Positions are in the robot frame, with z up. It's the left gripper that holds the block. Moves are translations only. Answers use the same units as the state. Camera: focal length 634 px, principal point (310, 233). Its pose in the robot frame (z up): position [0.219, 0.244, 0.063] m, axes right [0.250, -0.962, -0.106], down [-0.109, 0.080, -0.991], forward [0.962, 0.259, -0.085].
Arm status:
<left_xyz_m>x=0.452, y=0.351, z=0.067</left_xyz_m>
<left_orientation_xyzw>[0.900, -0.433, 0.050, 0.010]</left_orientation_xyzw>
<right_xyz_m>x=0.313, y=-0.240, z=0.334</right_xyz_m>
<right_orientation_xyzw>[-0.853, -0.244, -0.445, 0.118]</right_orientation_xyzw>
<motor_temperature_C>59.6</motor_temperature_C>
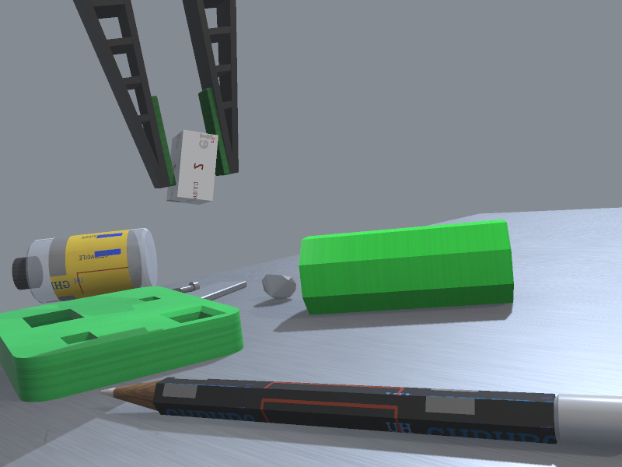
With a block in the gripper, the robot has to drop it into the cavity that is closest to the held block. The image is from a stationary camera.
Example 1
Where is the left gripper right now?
x=0.452, y=0.351, z=0.067
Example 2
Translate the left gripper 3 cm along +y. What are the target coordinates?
x=0.452, y=0.381, z=0.067
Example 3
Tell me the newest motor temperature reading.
59.6 C
